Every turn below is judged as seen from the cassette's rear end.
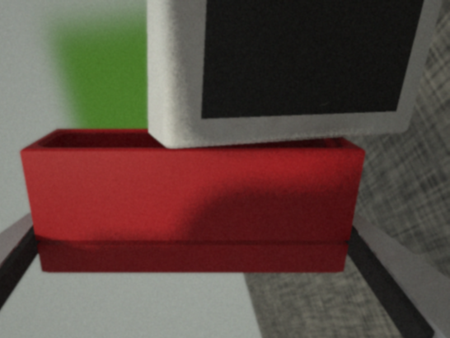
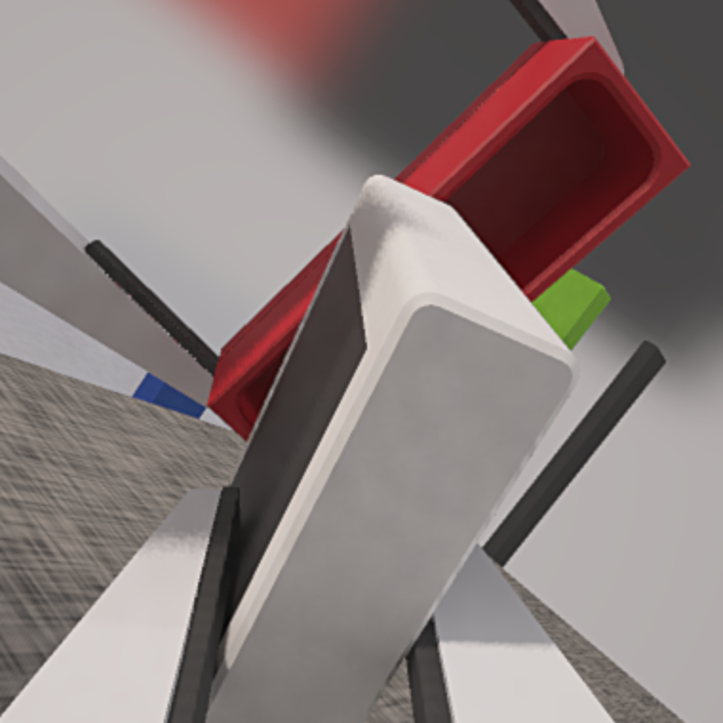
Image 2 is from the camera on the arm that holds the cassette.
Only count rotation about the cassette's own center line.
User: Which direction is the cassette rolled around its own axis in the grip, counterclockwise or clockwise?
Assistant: clockwise
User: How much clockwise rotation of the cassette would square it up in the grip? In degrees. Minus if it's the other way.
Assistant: -23
